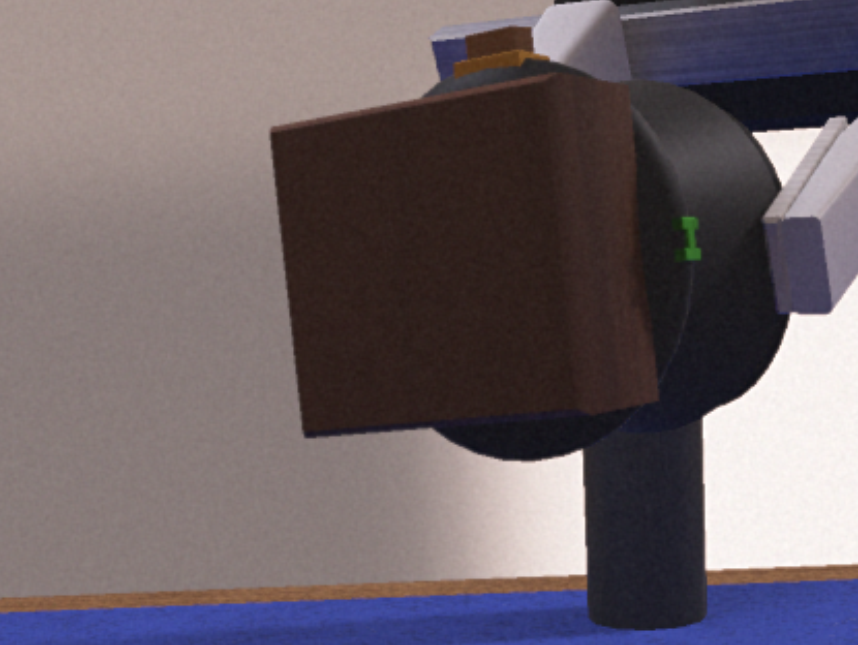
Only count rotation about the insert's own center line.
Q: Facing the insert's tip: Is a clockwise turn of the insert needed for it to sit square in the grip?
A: Yes

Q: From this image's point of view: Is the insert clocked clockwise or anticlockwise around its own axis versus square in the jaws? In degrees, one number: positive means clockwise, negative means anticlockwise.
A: -5
